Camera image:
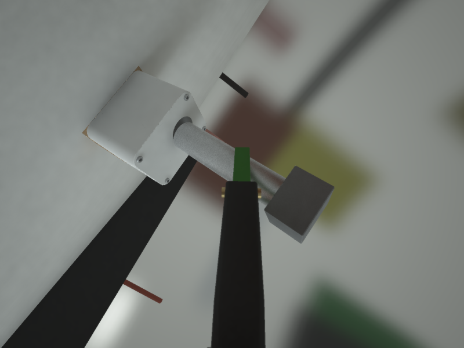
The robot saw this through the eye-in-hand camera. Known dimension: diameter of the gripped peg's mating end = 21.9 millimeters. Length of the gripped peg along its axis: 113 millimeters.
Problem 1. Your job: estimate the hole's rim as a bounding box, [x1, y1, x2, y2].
[172, 116, 192, 143]
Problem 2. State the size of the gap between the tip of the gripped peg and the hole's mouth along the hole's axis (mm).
4
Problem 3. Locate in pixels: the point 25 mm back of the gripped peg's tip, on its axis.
x=207, y=149
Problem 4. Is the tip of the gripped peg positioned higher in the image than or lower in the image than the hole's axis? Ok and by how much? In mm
3 mm lower
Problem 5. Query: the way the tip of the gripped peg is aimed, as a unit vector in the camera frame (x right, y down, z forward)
[-0.77, -0.49, 0.41]
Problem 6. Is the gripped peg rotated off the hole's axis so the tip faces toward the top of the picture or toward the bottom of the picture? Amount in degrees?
3.9° up
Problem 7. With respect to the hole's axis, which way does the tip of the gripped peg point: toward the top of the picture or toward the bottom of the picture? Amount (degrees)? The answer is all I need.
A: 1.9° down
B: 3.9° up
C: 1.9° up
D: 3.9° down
B
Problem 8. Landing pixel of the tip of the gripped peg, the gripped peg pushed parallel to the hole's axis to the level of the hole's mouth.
x=180, y=133
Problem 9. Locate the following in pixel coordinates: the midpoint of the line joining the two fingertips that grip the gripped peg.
x=241, y=167
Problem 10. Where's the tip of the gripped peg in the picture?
x=184, y=135
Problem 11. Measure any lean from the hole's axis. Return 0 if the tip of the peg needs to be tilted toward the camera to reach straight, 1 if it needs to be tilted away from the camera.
0
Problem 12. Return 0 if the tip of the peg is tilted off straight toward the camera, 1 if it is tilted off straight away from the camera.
1
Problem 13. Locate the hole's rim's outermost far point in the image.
x=190, y=134
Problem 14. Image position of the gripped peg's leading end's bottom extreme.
x=177, y=147
